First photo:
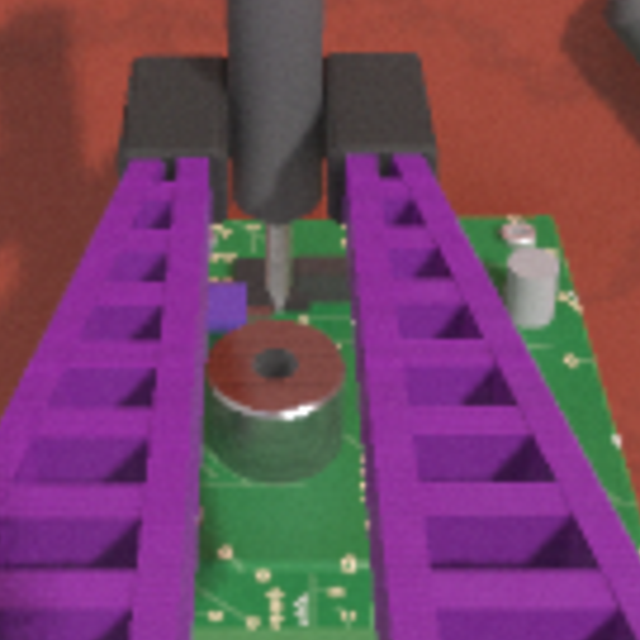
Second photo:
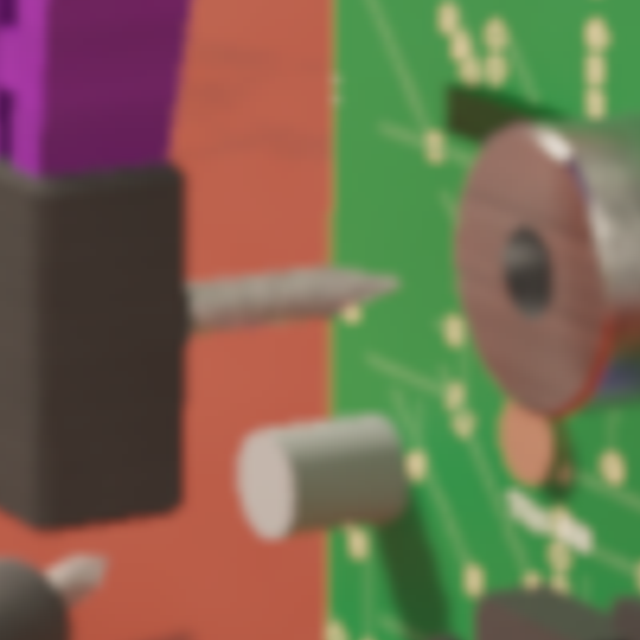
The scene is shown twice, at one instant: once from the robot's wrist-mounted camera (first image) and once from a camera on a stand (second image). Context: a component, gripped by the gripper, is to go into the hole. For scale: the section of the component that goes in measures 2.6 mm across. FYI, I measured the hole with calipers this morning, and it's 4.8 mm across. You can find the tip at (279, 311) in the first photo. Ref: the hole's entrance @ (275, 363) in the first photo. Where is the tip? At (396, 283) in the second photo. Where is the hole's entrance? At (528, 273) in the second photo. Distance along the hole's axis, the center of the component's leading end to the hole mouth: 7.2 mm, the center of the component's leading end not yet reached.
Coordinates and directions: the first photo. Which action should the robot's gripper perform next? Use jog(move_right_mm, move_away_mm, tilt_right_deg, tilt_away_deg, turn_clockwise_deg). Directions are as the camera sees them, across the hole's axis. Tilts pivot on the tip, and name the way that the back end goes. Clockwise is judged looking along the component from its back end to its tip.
jog(-0.5, 0.2, 0, 0, 0)
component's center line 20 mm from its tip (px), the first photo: (276, 146)
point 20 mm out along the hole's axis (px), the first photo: (272, 208)
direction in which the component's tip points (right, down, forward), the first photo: [0.03, 0.85, 0.53]
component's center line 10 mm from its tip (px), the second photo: (217, 306)
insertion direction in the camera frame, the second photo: [0.88, -0.08, 0.47]
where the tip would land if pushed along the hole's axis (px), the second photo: (522, 267)
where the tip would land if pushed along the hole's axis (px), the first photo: (280, 365)
